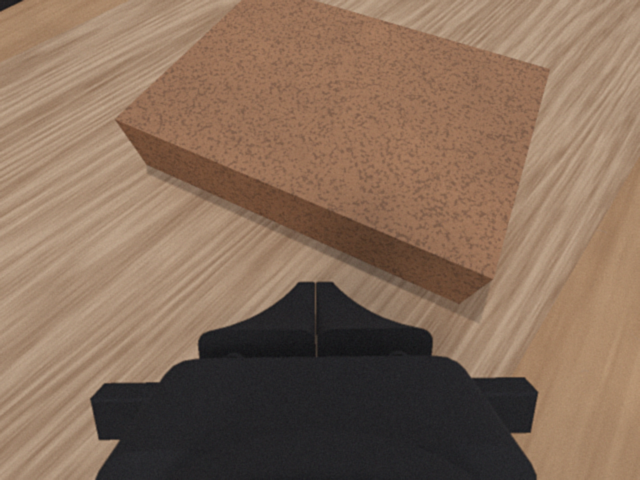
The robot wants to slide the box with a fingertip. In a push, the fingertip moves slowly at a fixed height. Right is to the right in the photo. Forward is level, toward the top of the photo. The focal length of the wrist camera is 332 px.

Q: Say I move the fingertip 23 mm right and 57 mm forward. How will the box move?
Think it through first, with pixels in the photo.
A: The push goes from (315, 301) to (366, 181).
In the photo, it goes mostly up.
The center of mass is at (342, 118).
The push's line passes right of the center of mass.
Pushing up, right of the center of mass, turns it counterclockwise.
Answer: It slides, and turns counterclockwise by about 10° (seen from above).

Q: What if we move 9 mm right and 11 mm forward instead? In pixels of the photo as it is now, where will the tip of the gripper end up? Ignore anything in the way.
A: (339, 274)
